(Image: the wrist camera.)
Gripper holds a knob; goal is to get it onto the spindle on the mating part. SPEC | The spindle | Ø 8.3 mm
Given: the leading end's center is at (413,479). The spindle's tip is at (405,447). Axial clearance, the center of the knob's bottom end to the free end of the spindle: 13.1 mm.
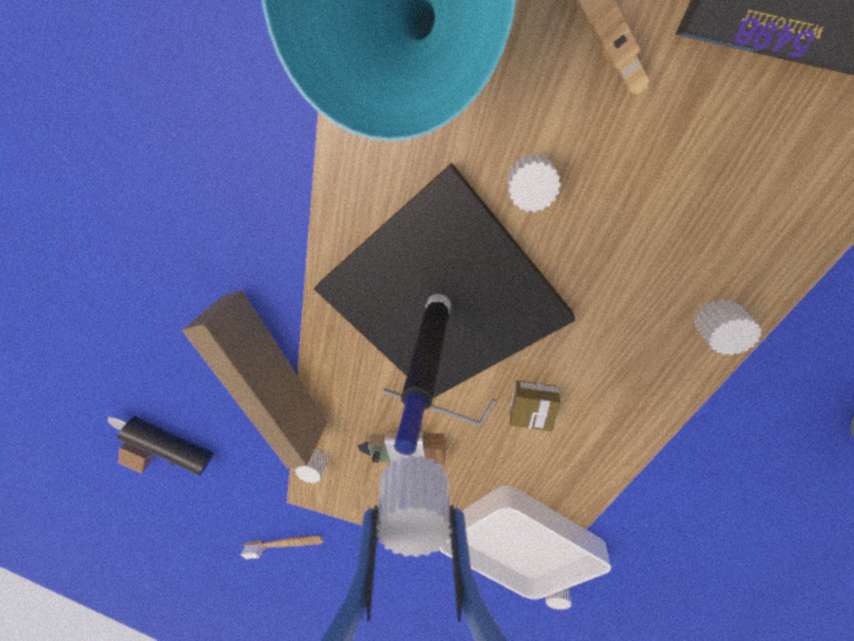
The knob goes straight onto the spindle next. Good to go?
No. Tilt the knob's back end 9° left and 7° away from the camera, pivoting on its leading end. Shift the knob 5.4 mm left and 2.0 mm away from the camera. Then slide it straight on.
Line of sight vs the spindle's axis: 52°
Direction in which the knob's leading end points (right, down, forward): [0.00, -0.45, 0.89]
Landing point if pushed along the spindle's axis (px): (420,447)
